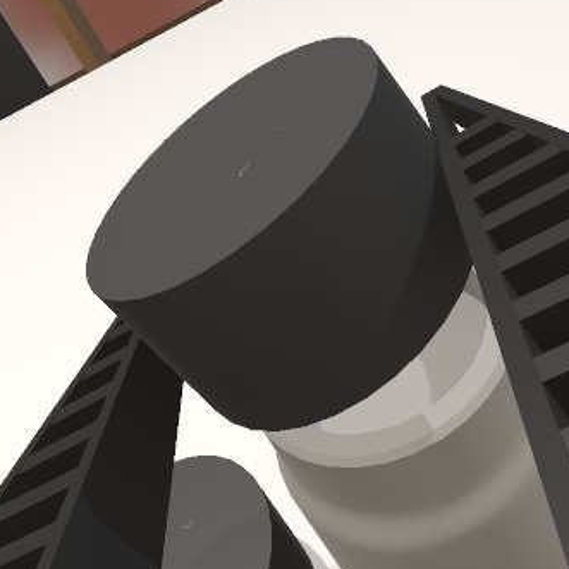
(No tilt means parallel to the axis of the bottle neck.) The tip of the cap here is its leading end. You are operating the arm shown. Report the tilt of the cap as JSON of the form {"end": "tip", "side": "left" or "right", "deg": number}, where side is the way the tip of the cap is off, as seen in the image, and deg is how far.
{"end": "tip", "side": "right", "deg": 10}
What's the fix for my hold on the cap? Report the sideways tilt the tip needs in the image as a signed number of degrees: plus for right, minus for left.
-10°
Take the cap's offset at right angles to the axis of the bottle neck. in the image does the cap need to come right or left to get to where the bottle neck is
right
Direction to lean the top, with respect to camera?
Toward the camera.
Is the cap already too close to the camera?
No
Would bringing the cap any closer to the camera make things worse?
No
